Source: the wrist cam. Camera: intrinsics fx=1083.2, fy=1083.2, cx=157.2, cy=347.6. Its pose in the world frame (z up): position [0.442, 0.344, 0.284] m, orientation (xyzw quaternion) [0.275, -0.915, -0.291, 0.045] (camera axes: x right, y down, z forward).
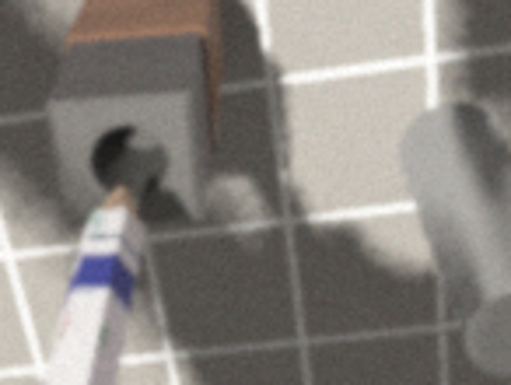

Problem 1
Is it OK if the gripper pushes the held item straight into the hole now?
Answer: Yes. It's lined up and straight, so guide it straight in.
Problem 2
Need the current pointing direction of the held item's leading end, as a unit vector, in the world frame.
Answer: [0.00, 0.00, -1.00]
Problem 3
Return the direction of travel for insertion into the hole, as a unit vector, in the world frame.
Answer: [0.00, 0.00, -1.00]
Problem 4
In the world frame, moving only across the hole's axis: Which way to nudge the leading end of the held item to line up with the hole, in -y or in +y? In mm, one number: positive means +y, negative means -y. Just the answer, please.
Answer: -0.8
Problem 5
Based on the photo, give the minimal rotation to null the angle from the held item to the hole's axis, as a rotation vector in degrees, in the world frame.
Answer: [0, 0, 0]
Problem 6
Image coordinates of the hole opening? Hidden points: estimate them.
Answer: x=129, y=162
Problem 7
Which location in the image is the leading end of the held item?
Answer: x=125, y=183
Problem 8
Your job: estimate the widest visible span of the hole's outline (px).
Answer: 80 px
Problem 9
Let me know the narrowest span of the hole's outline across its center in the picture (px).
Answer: 72 px
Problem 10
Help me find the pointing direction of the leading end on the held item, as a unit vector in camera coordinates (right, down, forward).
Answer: [0.08, -0.56, 0.83]
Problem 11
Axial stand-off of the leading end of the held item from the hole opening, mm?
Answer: 7.5 mm
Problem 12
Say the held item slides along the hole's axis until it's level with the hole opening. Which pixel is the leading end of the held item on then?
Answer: x=129, y=166
